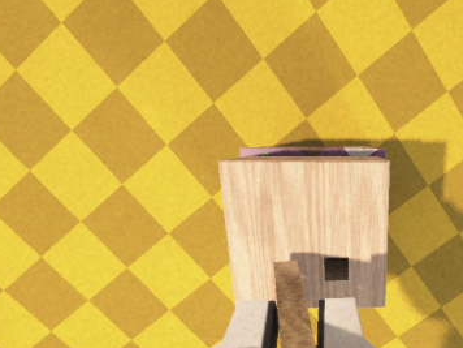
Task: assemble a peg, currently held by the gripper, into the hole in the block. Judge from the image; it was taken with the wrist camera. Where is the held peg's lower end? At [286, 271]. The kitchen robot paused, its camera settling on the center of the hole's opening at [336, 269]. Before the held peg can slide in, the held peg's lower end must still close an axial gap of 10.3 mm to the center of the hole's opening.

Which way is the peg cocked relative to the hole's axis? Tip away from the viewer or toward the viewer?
toward
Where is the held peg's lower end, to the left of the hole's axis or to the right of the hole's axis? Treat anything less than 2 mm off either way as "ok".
left
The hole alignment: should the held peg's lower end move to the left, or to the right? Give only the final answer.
right
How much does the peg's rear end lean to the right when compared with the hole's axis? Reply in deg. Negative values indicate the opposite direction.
11
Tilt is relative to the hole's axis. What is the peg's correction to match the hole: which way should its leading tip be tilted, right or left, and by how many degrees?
Right, 11 degrees
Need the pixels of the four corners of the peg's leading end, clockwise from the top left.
[275, 262], [295, 261], [296, 279], [276, 281]
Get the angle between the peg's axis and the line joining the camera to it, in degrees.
23°
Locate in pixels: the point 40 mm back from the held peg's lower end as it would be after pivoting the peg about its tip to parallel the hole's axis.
[267, 315]
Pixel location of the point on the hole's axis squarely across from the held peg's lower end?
[336, 277]
